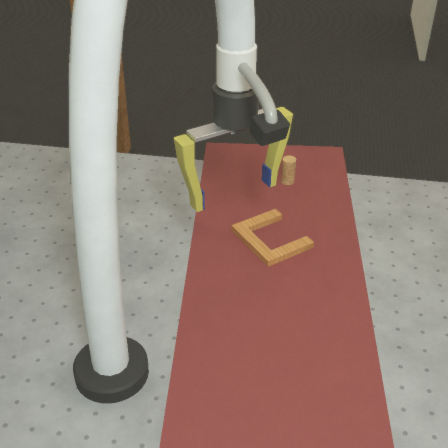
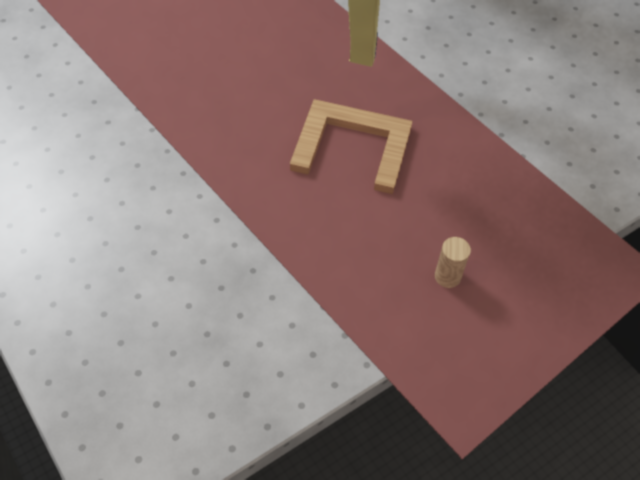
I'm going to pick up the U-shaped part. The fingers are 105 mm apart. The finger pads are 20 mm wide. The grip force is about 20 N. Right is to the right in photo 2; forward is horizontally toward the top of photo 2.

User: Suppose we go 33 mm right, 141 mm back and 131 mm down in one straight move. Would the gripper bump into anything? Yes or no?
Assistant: Yes
